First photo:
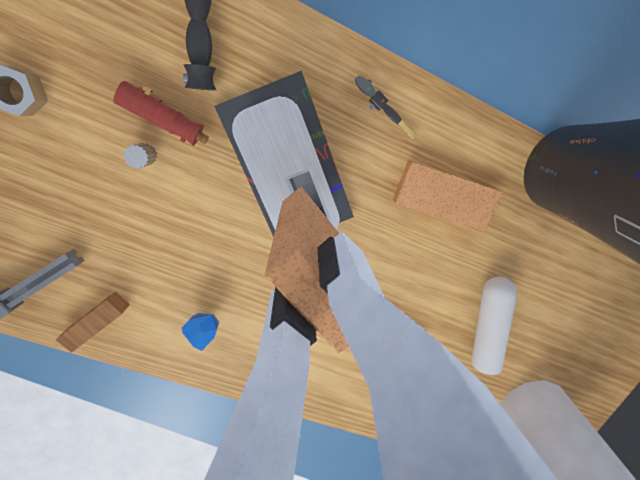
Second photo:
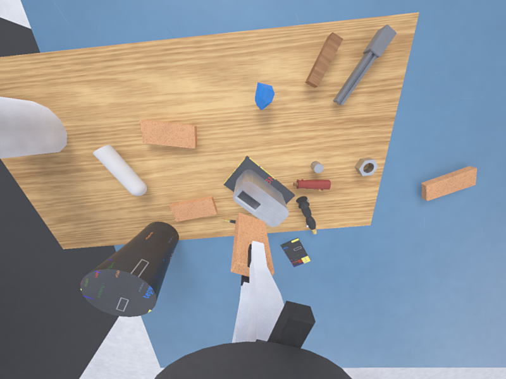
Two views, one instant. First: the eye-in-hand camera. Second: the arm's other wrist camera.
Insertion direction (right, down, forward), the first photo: [-0.08, -0.33, 0.94]
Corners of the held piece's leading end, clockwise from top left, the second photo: (239, 213), (263, 221), (260, 227), (236, 219)
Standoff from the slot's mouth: 44.7 mm
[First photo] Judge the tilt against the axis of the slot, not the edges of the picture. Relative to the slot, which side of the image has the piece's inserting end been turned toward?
Right
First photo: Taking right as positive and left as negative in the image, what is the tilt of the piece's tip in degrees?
3°
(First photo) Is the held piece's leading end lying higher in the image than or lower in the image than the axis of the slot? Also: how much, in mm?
Higher, 2.3 mm
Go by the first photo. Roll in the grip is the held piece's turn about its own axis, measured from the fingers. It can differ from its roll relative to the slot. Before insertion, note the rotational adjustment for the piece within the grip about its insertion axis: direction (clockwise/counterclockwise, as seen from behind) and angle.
Counterclockwise, 6°
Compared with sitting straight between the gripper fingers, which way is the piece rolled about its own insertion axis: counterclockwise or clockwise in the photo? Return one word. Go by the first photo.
clockwise
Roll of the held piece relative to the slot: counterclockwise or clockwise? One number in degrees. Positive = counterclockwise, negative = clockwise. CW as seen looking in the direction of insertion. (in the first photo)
17
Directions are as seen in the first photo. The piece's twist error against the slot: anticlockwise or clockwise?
The twist error is anticlockwise.
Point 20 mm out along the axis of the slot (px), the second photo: (249, 208)
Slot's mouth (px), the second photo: (249, 201)
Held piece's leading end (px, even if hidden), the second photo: (250, 220)
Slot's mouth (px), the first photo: (309, 202)
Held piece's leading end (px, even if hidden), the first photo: (313, 219)
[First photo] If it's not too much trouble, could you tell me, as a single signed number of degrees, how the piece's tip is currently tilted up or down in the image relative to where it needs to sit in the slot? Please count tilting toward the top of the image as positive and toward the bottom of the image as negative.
+2°
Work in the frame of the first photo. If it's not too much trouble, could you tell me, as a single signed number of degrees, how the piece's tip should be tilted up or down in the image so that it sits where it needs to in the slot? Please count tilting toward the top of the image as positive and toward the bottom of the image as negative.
-2°
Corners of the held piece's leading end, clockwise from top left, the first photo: (285, 200), (300, 188), (340, 237), (325, 248)
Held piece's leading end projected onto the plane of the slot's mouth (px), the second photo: (250, 202)
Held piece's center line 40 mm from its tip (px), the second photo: (251, 242)
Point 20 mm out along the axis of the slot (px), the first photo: (311, 211)
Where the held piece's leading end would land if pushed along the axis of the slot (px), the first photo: (308, 198)
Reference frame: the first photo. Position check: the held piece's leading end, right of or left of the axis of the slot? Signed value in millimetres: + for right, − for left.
-0.7
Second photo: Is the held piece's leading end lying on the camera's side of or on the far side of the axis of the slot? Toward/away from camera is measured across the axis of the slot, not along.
Far side
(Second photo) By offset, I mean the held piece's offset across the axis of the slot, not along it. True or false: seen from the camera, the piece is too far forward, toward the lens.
False
